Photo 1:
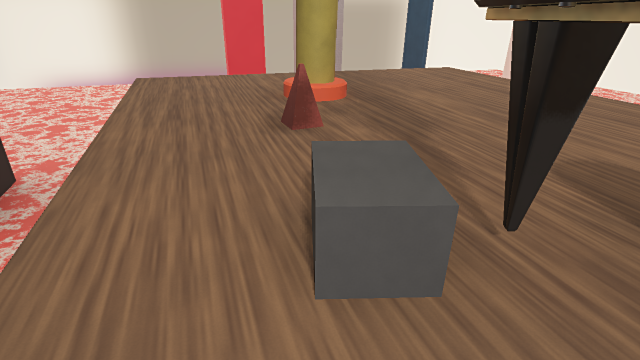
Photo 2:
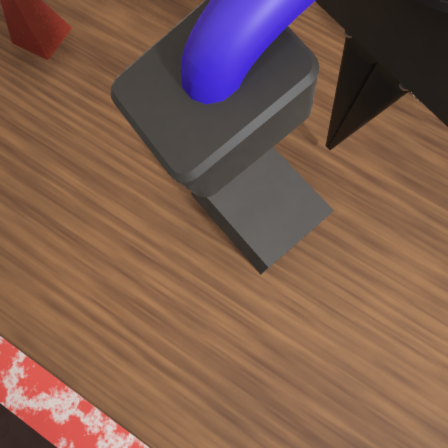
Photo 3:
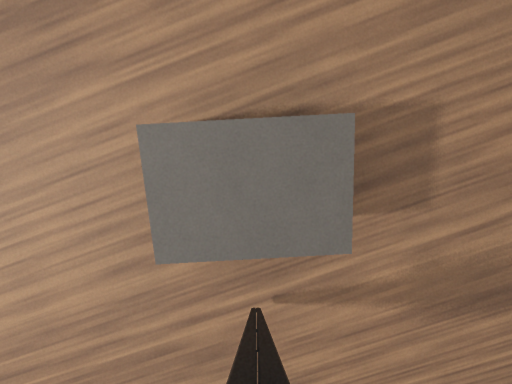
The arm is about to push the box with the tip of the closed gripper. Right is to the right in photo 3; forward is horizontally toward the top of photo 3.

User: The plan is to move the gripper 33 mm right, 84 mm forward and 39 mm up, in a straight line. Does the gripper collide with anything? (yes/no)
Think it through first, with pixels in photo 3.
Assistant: Path of the gripper's tip: (256, 310) to (358, 155)
Height above the table: 9 mm to 48 mm
After 49 mm, a finger hits the box at (290, 257).
Answer: yes
